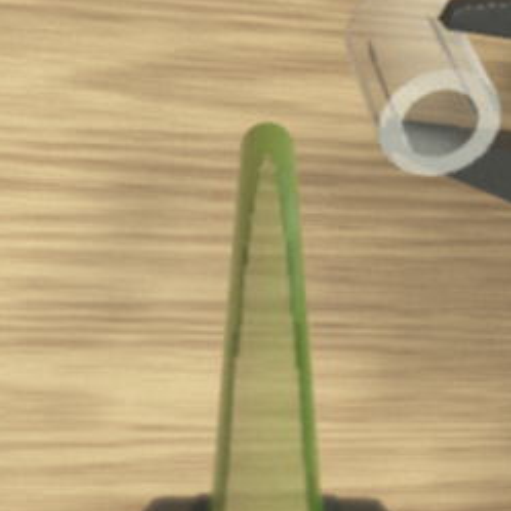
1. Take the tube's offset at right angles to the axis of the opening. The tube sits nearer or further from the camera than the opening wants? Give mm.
Nearer, 12.3 mm.
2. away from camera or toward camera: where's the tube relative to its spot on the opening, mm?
toward camera, 12.3 mm
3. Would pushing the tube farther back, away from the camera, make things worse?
No
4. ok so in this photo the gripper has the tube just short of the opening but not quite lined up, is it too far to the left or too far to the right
too far to the left
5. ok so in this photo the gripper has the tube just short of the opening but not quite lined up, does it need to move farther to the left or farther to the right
farther to the right
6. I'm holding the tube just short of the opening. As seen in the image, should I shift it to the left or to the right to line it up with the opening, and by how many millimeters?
To the right, 30.1 mm
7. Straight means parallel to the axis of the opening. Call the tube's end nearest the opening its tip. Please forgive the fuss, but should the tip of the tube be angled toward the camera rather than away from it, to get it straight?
Yes
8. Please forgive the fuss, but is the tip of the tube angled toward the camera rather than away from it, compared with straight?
No
